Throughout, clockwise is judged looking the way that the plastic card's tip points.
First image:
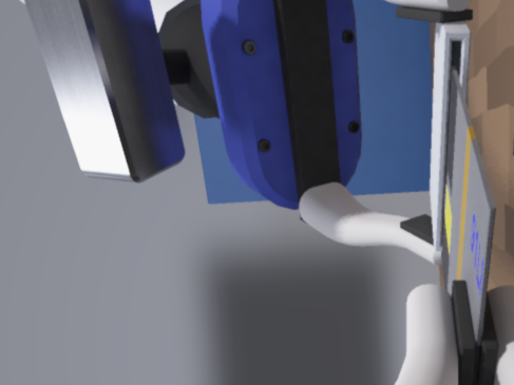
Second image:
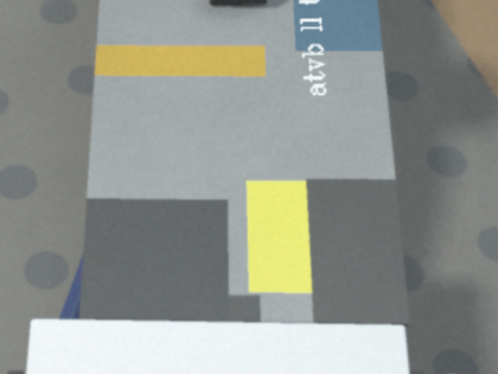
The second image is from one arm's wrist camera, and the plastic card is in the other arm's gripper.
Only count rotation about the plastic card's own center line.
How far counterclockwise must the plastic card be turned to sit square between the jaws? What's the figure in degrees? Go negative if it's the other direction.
0
